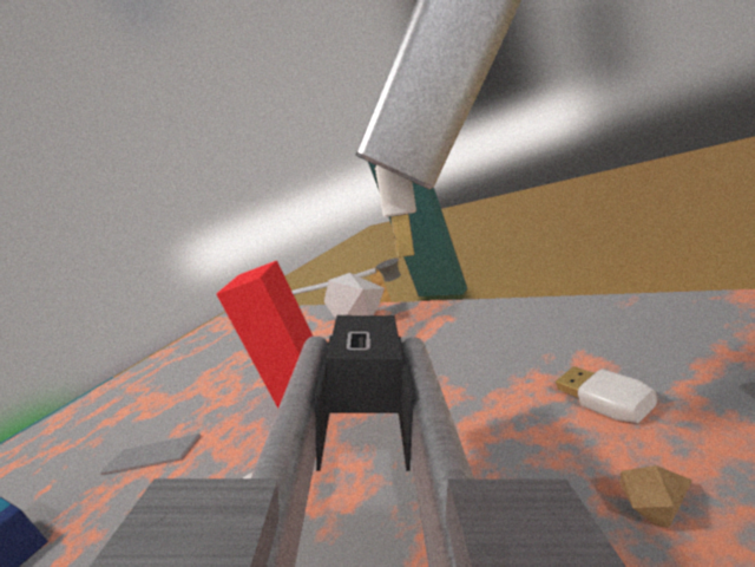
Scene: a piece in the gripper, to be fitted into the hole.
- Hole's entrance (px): (358, 340)
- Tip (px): (404, 253)
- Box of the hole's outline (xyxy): [349, 332, 366, 348]
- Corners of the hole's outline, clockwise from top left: (351, 332), (366, 333), (366, 348), (349, 348)
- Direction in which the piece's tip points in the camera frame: [0.16, 0.97, 0.18]
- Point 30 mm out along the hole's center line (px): (359, 247)

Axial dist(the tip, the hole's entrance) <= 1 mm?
No
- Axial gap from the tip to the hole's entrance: 28.4 mm
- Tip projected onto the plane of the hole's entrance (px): (401, 341)
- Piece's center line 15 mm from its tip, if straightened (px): (406, 203)

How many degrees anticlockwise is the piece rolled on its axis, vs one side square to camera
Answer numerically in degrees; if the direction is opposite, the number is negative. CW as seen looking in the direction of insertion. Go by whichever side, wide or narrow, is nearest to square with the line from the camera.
4

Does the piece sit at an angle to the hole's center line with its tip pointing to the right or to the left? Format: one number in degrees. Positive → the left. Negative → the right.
-10

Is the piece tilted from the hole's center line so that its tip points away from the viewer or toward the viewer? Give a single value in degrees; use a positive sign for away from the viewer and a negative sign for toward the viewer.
-4

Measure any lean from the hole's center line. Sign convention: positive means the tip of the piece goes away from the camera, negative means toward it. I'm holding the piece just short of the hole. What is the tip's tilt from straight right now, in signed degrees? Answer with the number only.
-4

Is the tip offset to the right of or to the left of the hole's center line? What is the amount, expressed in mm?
13.7 mm right

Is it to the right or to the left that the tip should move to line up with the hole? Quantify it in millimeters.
13.7 mm left
